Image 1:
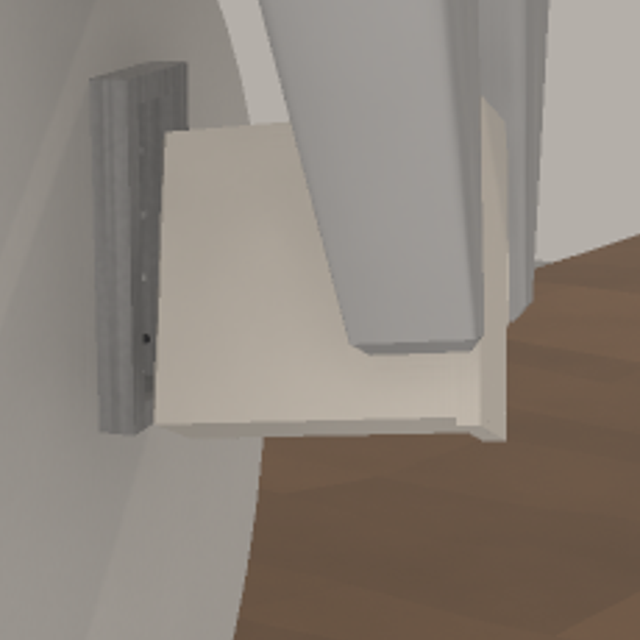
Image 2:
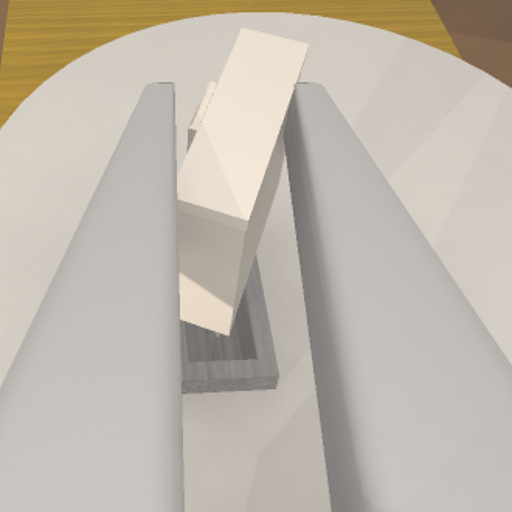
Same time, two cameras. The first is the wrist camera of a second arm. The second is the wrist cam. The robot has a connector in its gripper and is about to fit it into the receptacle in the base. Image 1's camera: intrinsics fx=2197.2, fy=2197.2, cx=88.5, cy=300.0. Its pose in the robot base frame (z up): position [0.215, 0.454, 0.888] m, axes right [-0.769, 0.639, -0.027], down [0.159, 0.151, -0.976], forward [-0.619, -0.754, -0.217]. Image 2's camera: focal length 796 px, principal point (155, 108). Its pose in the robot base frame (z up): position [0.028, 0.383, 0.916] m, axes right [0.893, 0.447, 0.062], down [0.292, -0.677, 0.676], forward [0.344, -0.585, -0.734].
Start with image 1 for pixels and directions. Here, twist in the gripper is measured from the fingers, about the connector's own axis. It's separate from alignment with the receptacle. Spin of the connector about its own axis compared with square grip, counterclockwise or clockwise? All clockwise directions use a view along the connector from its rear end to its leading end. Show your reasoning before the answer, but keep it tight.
Across its leading end, its midline runs from (169, 431) to (179, 144)
Square in the fingers, that would run from (189, 430) to (160, 139)
So it's rolled about 20° clockwise
Answer: clockwise

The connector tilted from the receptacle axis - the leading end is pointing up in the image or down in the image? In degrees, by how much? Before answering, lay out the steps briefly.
Leading end at (174, 286)
20 mm back along its center line: (384, 275)
If it were straight, that would be at (384, 300)
The difference has a component of 25.7 px up in the image
At about 11.35 px/mm, that's 25.7 / 11.35 = 2.3 mm
Its rear end leans asin(2.3 / 20) = 7° that way, so its leading end points down in the image
Answer: 7 degrees down

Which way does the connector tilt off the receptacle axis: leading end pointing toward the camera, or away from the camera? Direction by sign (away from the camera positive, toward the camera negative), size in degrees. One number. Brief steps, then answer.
Leading end at (174, 286)
20 mm back along its center line: (384, 275)
If it were straight, that would be at (384, 300)
The difference has a component of 0.1 px away from the camera
At about 3.33 px/mm, that's 0.1 / 3.33 = 0.0 mm
Its rear end leans asin(0.0 / 20) = 0° that way
Answer: 0

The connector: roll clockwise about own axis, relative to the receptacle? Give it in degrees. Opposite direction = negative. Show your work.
Across its leading end, its midline runs from (169, 431) to (179, 144)
Matched to the receptacle, that would run from (192, 428) to (156, 140)
So it's rolled about 24° clockwise
Answer: 24

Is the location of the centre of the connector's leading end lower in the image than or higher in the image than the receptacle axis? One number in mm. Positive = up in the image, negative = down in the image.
-3.6

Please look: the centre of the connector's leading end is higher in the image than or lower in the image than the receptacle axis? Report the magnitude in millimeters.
3.6 mm lower
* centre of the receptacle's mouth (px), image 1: (161, 246)
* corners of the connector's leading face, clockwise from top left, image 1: (162, 132), (196, 156), (187, 438), (151, 424)
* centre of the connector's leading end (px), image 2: (227, 246)
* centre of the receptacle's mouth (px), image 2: (211, 274)
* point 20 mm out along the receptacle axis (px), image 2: (221, 181)
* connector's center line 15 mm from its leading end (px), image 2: (235, 186)
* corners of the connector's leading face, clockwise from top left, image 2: (226, 168), (278, 183), (228, 337), (169, 316)
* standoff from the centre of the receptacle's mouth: 2.4 mm
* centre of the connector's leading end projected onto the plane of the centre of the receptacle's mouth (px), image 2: (226, 256)
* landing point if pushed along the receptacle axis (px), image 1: (150, 284)
